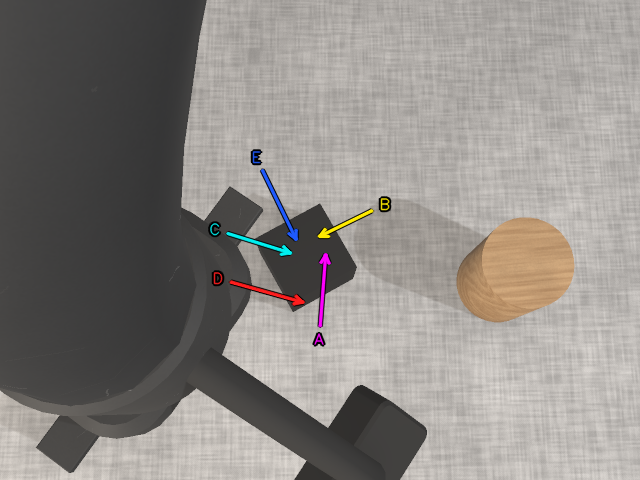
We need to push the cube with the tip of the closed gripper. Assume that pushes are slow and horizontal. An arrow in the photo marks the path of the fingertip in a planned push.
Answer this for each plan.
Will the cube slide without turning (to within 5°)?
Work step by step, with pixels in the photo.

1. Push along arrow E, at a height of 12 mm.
Center of mass: (306, 259)
Path: (262, 170) to (296, 239)
Looking along the push, its line passes 1 mm left of the center of mass.
That leaves almost no lever to turn it.
Answer: Yes
